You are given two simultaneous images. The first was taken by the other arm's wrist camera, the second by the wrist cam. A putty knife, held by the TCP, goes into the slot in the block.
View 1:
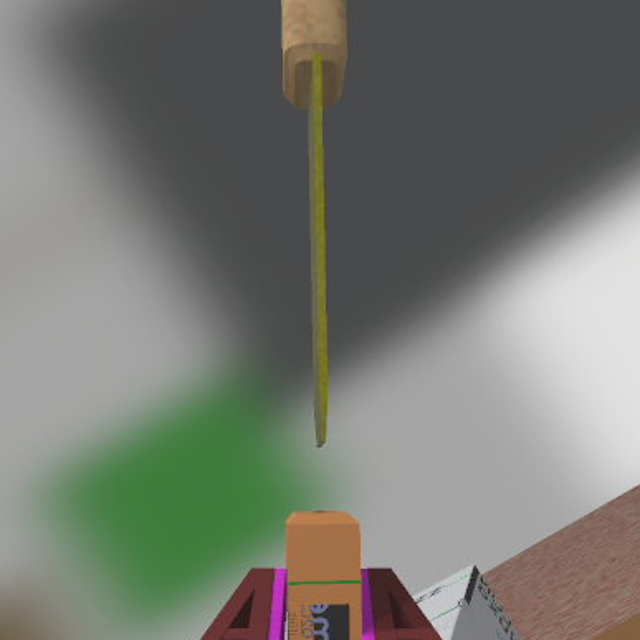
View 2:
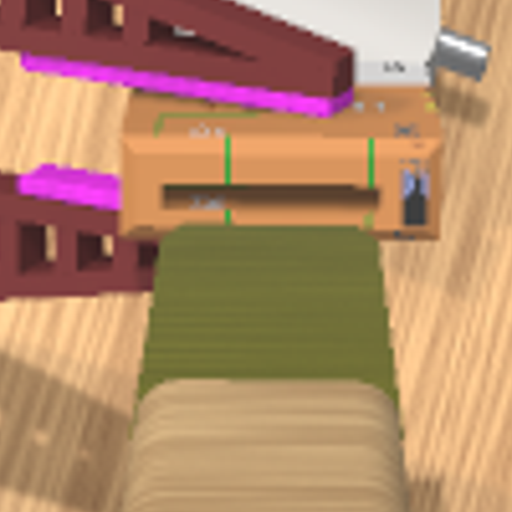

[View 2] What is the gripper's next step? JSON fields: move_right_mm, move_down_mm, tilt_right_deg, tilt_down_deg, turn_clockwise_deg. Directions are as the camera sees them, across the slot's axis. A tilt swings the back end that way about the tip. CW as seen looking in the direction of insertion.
{"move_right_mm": 0.0, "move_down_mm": 0.0, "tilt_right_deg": 0, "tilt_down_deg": 0, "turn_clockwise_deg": 0}
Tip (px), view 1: [321, 444]
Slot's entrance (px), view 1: [322, 512]
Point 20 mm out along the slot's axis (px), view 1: [320, 407]
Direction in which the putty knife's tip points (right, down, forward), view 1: [0.02, 1.00, -0.01]
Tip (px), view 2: [269, 227]
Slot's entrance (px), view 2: [270, 198]
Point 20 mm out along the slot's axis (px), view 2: [269, 244]
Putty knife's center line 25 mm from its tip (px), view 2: [269, 292]
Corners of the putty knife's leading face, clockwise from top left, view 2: [183, 223], [357, 225], [356, 231], [183, 229]
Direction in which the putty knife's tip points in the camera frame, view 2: [0.02, -0.36, 0.93]
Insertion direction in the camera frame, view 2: [0.02, -0.36, 0.93]
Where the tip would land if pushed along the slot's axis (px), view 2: [270, 198]
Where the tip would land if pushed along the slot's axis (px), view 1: [322, 512]
